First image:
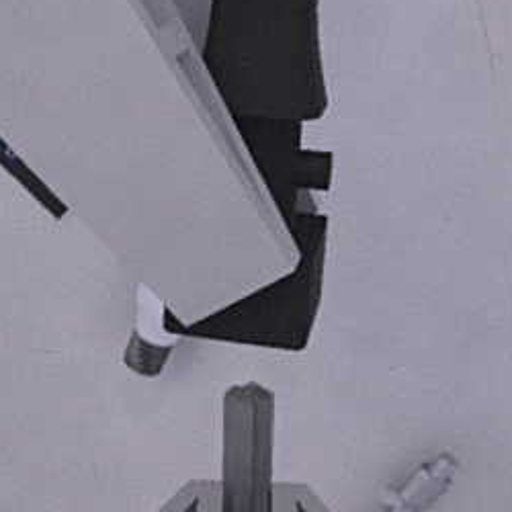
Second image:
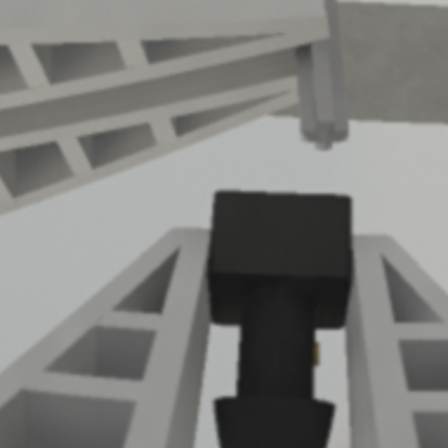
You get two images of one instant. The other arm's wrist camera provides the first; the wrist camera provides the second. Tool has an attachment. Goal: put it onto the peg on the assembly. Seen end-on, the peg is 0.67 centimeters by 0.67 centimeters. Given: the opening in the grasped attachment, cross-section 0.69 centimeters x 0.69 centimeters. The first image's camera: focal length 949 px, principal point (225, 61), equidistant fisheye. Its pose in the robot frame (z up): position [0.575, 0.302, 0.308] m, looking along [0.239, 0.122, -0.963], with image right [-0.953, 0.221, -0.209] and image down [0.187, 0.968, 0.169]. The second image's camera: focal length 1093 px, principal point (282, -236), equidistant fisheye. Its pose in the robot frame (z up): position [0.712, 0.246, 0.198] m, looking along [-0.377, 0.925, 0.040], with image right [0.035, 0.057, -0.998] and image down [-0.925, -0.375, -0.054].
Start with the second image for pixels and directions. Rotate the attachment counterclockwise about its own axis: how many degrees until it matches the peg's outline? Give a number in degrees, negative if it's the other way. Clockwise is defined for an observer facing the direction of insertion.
0
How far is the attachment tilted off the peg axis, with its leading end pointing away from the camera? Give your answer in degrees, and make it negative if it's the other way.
-3
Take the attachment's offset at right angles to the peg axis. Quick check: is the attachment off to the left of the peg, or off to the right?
It's off to the left.
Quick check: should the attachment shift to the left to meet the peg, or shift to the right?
It should shift to the right.
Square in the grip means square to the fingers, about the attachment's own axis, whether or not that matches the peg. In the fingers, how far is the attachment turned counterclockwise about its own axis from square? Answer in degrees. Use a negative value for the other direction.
0
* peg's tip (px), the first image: (249, 386)
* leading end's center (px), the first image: (245, 315)
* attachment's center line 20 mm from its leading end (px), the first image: (255, 163)
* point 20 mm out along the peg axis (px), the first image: (253, 247)
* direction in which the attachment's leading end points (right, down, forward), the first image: [-0.06, 0.99, 0.15]
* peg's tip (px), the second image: (325, 142)
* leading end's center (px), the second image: (282, 223)
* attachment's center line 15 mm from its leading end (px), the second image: (277, 326)
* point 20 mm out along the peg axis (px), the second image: (334, 267)
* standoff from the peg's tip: 13 mm
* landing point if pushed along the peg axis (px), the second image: (278, 145)
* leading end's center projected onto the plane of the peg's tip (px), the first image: (243, 406)
